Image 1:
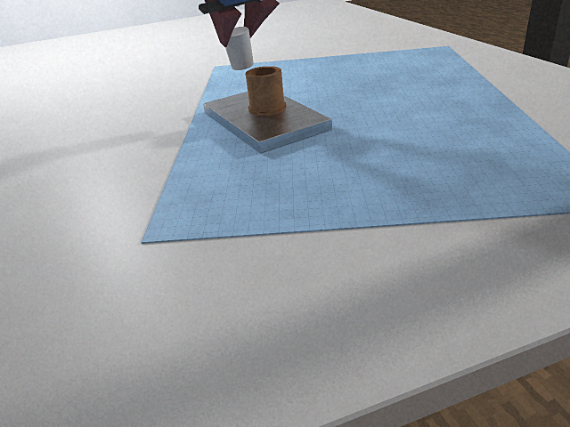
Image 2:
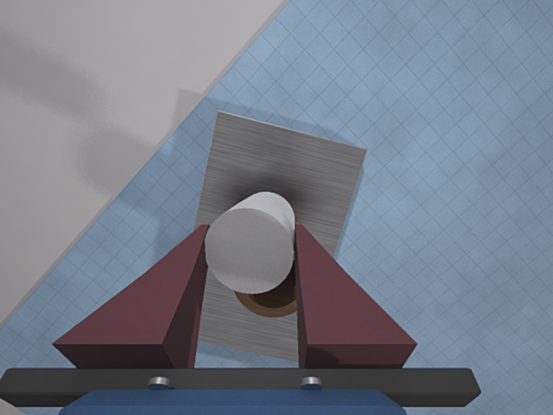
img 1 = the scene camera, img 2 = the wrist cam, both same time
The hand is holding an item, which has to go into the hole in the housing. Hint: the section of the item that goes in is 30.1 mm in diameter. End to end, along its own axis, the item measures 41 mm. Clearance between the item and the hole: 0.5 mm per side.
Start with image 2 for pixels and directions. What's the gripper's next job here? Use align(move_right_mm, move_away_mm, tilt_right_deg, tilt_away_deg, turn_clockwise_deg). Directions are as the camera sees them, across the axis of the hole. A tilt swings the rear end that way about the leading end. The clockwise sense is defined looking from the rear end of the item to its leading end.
align(5.3, 32.9, 7, -1, 0)
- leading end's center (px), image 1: (242, 65)
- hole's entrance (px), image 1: (263, 71)
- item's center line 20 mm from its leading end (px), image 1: (239, 49)
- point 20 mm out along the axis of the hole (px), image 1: (261, 54)
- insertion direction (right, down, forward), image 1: [0.09, 0.83, 0.55]
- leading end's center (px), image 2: (266, 219)
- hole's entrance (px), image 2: (273, 280)
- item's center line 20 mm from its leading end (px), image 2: (258, 233)
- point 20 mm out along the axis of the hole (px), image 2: (273, 301)
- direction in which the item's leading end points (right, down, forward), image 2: [0.12, -0.24, 0.96]
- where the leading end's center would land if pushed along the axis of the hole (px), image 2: (266, 218)
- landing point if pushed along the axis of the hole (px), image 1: (243, 68)

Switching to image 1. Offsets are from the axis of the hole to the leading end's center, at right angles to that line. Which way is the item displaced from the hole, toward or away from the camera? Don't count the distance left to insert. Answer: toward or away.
away

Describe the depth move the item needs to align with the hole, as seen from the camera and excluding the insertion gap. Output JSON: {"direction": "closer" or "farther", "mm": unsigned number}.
{"direction": "closer", "mm": 23.5}

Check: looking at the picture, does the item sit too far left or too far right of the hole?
Too far left
